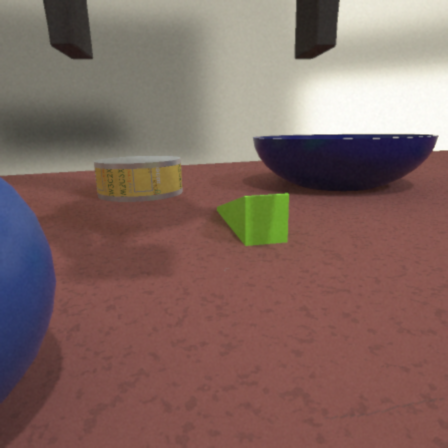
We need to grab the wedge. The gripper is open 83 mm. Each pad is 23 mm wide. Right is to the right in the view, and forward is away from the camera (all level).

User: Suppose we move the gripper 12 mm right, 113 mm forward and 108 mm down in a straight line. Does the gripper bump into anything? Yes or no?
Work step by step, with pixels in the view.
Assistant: Path of the gripper's tip: (197, 53) to (230, 233)
Height above the table: 92 mm to -16 mm
After 134 mm, a finger hits the table at (298, 220).
Answer: Yes
